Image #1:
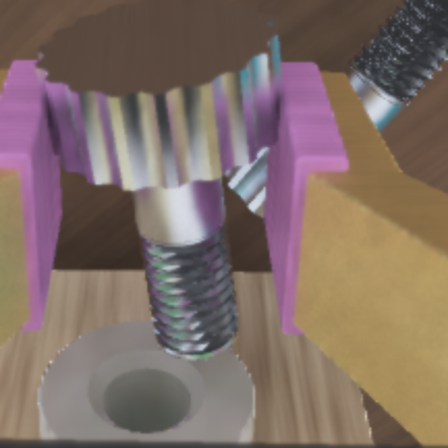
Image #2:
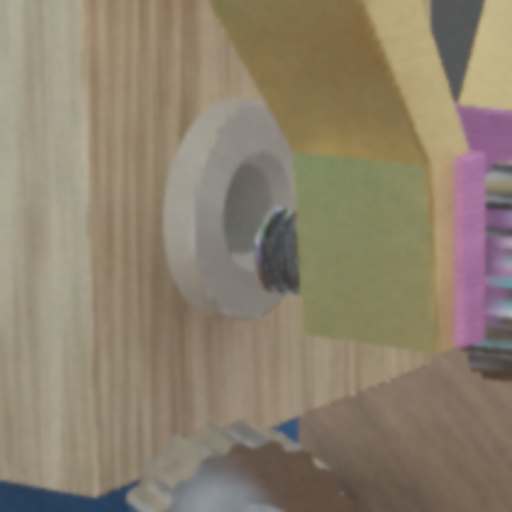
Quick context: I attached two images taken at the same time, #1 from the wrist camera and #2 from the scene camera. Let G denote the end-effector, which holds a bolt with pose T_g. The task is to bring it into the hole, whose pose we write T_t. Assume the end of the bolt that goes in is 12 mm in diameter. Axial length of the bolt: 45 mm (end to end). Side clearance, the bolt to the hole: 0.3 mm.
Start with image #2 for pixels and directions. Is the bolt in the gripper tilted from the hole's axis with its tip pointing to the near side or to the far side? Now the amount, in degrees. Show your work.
If it were straight, the bolt would be seen about 56° from end-on
It's seen about 64° from end-on
Its back end leans 64 - 56 = 8° to the far side, so its tip points to the near side
Answer: 8° to the near side
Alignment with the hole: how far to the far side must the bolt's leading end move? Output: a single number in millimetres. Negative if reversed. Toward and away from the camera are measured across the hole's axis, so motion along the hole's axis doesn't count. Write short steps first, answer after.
Image #2: tip at (272, 249), hole at (257, 211)
Image #1: tip at (197, 333), hole at (146, 389)
Let g be the gap along the axis, d the offset away from image #2's camera, and s the offset downward in image #2
s ≈ 5.0 mm
In image #2 it looks 2.6 mm out along the axis: 0.83 g + 0.56 d = 2.6
In image #1 it looks 7.1 mm across the axis (right is positive): -0.97 d + 0.26 s = 7.1
Solving: g = 7.2 mm, d = -6.0 mm
Answer: 6.0
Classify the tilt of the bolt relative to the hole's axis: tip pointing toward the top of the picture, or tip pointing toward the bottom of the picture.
Down
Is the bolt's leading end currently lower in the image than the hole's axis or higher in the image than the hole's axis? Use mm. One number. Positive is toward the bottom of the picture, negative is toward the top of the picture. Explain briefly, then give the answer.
Tip at (272, 249), hole at (257, 211)
Gap along the axis ≈ 7.2 mm
Pushed straight in, it lands at (228, 244)
Its miss has a component of 36.3 px toward the bottom of the picture
Scale that way ≈ 7.28 px/mm
Offset = 36.3 / 7.28 = 5.0 mm
Answer: 5.0
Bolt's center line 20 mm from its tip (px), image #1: (180, 214)
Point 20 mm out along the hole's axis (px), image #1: (146, 274)
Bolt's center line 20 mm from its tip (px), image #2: (406, 261)
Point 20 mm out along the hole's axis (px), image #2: (379, 225)
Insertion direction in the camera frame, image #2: [-0.84, -0.13, 0.53]
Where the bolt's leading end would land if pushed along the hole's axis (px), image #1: (196, 372)
